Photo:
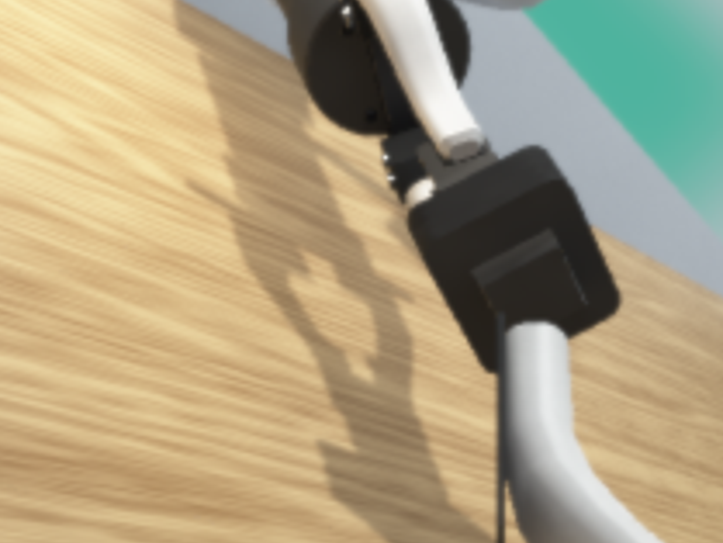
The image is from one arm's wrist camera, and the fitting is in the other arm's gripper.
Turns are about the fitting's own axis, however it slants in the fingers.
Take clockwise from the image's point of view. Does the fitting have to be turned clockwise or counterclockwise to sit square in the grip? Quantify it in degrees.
Clockwise, 12°
